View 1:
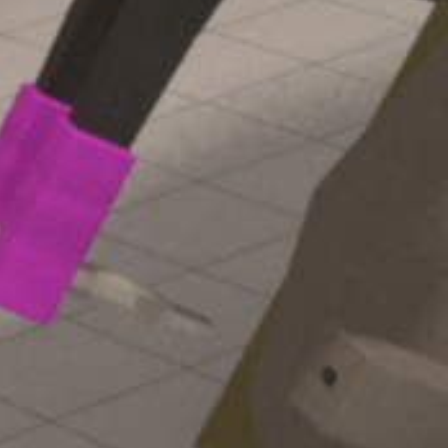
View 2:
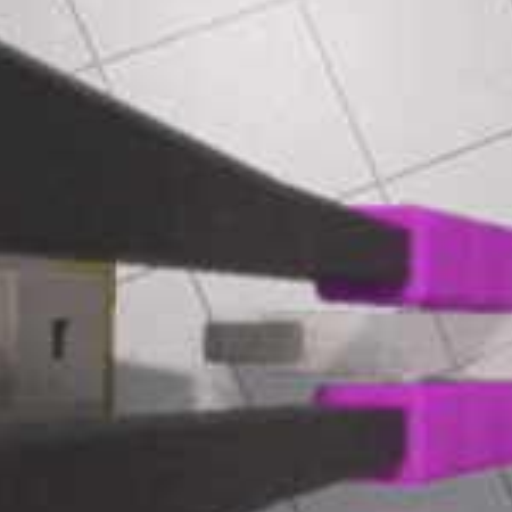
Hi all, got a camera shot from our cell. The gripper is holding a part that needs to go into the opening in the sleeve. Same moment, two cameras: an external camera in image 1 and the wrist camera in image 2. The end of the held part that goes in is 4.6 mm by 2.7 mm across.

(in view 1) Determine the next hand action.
It's lined up and straight, so guide it straight in.
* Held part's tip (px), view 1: [206, 329]
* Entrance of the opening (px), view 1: [327, 377]
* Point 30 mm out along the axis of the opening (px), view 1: [153, 307]
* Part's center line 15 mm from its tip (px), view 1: [118, 293]
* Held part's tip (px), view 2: [211, 341]
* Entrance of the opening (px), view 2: [62, 339]
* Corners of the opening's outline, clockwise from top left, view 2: [52, 318], [72, 318], [72, 360], [52, 360]
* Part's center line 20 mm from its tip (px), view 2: [369, 344]
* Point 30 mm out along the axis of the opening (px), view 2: [280, 342]
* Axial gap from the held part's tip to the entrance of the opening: 21.0 mm
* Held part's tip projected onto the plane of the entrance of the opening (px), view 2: [62, 339]
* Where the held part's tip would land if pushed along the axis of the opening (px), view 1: [327, 377]
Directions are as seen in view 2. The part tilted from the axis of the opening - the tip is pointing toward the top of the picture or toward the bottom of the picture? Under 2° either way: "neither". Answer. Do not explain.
neither
